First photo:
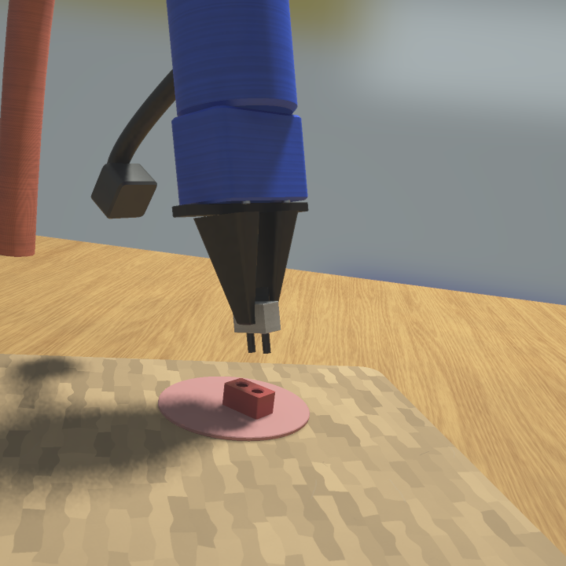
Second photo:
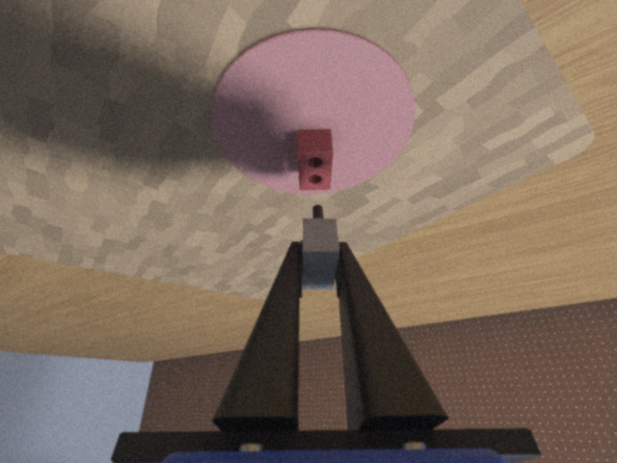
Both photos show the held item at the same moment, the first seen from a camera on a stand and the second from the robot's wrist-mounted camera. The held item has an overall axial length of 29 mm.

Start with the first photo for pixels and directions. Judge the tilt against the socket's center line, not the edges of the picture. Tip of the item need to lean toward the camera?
No

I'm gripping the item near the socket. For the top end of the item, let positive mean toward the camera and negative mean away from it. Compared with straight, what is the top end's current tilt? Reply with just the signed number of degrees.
-9

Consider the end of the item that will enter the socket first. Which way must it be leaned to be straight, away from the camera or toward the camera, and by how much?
Away from the camera, 9°

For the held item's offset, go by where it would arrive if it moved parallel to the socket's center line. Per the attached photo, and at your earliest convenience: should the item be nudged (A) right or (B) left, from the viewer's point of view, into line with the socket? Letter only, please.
B

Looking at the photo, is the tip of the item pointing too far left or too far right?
It's pointing too far right.

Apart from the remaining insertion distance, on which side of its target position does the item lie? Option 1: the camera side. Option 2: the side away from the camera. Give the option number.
1

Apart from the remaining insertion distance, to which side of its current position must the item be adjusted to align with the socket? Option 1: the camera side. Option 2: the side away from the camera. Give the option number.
2

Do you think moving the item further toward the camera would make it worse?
Yes
